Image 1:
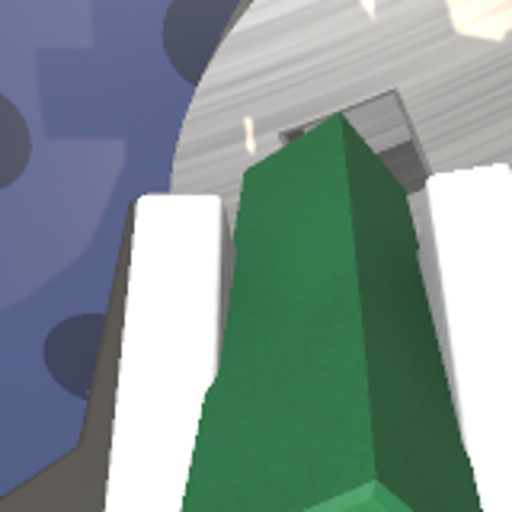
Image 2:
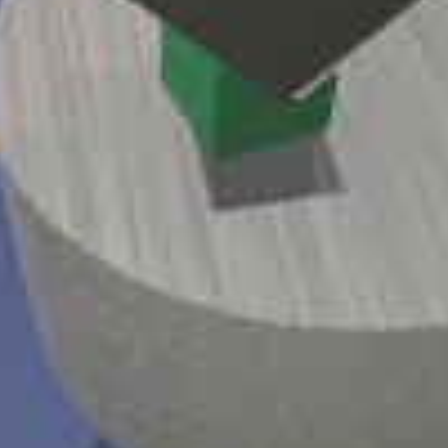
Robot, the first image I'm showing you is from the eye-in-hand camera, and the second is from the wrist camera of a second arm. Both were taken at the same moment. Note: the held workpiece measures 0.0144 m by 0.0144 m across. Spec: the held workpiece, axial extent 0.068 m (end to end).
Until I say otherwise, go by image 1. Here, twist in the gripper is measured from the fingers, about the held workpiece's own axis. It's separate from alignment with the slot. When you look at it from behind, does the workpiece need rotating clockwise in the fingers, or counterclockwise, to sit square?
clockwise

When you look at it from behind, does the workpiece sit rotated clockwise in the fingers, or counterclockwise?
counterclockwise

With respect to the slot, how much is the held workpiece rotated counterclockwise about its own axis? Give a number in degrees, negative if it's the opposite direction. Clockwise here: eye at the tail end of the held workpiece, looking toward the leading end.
14

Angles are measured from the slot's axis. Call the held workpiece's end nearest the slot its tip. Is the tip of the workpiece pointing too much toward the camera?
Yes

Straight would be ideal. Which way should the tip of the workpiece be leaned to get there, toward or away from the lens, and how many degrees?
Away from the lens, 5°

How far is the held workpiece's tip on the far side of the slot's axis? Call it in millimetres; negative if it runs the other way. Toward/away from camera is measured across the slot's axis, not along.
-2.5

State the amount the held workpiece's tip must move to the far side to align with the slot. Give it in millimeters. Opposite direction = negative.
2.5

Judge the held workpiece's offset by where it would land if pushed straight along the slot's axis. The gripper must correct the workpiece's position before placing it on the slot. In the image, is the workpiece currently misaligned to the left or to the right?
To the left

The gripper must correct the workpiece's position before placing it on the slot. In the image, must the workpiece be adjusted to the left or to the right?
To the right
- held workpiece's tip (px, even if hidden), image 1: (325, 179)
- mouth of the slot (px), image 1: (359, 163)
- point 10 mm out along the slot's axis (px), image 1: (364, 187)
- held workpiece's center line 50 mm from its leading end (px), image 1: (334, 424)
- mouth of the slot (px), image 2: (267, 151)
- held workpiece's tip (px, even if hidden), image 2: (243, 108)
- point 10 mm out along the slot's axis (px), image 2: (266, 90)
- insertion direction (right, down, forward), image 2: [-0.02, 0.67, 0.74]
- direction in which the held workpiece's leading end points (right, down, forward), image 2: [-0.11, 0.66, 0.75]
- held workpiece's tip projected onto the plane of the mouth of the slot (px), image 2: (245, 178)
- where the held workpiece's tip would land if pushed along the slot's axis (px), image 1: (323, 152)
